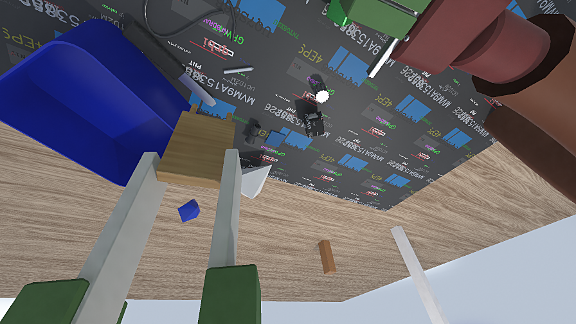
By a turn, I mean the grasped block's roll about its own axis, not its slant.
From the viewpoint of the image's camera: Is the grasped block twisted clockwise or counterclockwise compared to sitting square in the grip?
clockwise
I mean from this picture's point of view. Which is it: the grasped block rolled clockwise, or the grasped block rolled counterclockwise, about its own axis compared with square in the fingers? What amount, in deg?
18 degrees clockwise
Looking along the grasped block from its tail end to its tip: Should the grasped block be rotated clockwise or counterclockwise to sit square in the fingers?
counterclockwise
